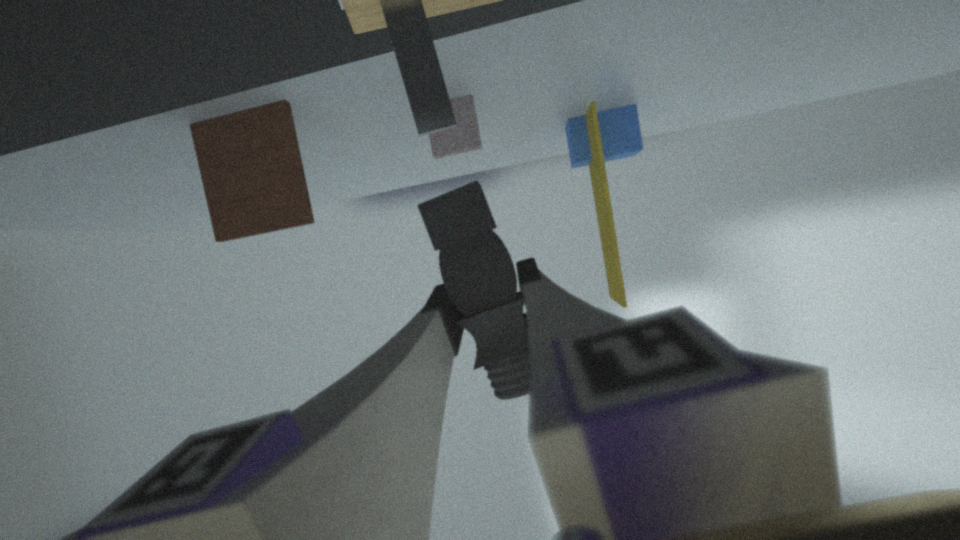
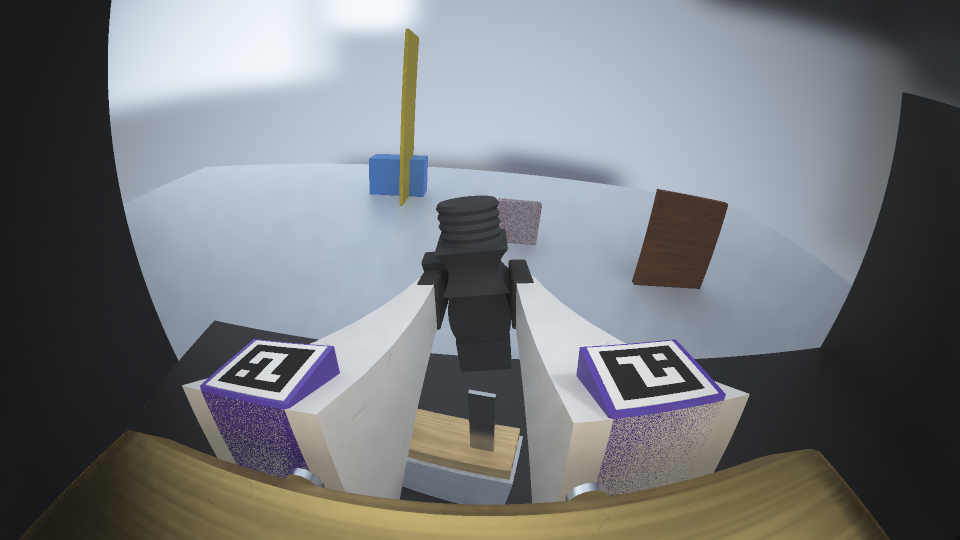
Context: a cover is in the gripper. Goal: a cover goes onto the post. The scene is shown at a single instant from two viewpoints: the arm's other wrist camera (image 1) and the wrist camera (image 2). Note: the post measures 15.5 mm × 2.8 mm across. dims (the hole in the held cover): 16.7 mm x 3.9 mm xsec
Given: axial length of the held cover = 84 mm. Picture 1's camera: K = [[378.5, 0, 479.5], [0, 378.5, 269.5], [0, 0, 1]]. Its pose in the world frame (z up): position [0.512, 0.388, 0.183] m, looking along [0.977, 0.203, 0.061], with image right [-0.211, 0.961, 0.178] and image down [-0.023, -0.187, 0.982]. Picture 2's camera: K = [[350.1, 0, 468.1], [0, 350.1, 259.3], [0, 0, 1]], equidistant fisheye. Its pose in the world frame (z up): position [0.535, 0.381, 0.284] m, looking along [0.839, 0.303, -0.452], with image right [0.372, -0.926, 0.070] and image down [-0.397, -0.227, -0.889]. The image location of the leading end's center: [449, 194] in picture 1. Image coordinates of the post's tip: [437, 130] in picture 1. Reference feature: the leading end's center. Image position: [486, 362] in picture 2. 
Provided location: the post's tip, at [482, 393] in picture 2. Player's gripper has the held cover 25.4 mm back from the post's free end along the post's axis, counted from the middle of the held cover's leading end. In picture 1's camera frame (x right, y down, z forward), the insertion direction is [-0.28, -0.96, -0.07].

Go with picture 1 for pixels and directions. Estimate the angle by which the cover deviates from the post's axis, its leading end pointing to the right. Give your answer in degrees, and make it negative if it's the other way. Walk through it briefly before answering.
Leading end at [449, 194]
50 mm back along its center line: [494, 311]
If it were straight, that would be at [484, 314]
The difference has a component of 10.7 px to the right
At about 2.48 px/mm, that's 10.7 / 2.48 = 4.3 mm
Its rear end leans asin(4.3 / 50) = 5° that way, so its leading end points to the left
Answer: -5
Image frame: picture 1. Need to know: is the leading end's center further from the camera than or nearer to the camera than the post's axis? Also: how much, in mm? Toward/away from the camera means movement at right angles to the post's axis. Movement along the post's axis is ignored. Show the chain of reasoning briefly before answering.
Picture 1: leading end at [449, 194], post at [437, 130]
Picture 2: leading end at [486, 362], post at [482, 393]
Let g be the gap along the axis, d the offset away from picture 1's camera, and s the offset to the right in picture 1
s ≈ -2.5 mm
In picture 1 it looks 23.9 mm out along the axis: 0.96 g + 0.29 d = 23.9
In picture 2 it looks 15.9 mm out along the axis: 0.68 g + 0.72 d + 0.12 s = 15.9
Solving: g = 25.3 mm, d = -1.4 mm
Answer: nearer, 1.4 mm
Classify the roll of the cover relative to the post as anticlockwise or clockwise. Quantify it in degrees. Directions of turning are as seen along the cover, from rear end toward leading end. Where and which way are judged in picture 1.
anticlockwise, 13 degrees
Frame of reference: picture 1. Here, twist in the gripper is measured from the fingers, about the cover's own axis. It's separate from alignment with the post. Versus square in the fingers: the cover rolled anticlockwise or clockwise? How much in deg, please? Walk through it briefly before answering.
Across its leading end, its midline runs from [420, 206] to [479, 182]
Square in the fingers, that would run from [420, 206] to [479, 182]
So it's rolled about 0°
Answer: 0 degrees
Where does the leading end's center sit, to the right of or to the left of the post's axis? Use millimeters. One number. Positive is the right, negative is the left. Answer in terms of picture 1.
-2.5
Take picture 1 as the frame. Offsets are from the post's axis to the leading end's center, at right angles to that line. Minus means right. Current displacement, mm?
2.5 mm
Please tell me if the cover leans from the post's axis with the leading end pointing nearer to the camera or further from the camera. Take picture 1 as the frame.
further
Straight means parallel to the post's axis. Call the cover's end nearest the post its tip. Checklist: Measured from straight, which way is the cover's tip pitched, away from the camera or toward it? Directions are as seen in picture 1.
The tip is pitched 2° away from the camera.
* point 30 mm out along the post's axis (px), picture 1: [459, 204]
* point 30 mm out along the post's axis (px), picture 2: [481, 353]
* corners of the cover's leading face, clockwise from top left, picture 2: [462, 355], [510, 352], [512, 369], [460, 372]
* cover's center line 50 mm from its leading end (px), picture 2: [476, 276]
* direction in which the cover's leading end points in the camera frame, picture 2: [0.12, 0.89, 0.44]
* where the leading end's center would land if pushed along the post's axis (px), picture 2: [486, 395]
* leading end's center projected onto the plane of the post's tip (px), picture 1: [431, 131]
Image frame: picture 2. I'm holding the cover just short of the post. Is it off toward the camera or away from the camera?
It's off toward the camera.
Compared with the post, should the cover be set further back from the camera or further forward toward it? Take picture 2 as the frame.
Further back
